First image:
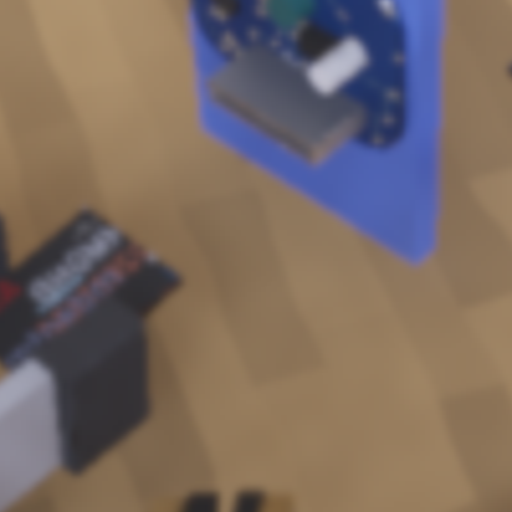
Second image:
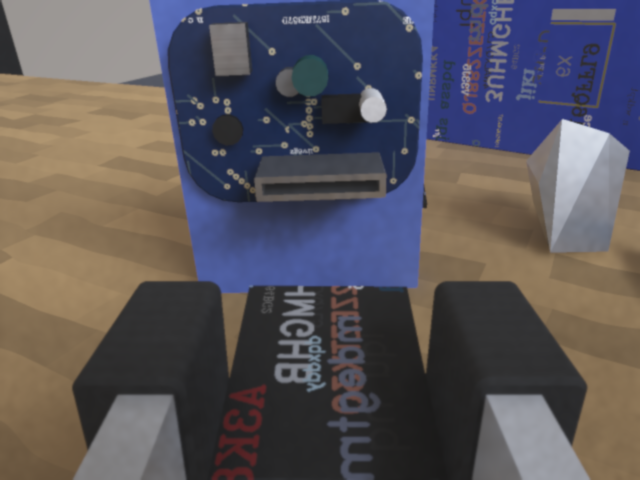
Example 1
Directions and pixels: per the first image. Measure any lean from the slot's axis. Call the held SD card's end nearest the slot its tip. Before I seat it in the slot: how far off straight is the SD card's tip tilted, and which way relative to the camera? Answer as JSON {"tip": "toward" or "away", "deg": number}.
{"tip": "toward", "deg": 4}
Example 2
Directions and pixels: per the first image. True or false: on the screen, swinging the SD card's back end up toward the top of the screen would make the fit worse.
False
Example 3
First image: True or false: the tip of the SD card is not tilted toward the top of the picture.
False
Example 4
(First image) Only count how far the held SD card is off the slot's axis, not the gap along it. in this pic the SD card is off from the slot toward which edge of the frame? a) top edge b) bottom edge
b
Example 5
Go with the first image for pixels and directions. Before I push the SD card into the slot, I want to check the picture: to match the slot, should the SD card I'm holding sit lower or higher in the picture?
higher
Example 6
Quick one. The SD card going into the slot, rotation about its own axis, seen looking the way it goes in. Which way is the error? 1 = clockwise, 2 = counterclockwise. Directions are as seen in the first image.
1
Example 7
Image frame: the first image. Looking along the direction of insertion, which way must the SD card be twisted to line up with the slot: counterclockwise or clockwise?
counterclockwise
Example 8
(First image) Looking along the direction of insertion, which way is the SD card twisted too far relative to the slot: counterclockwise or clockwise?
clockwise
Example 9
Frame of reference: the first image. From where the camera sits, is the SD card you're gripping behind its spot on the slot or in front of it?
Behind
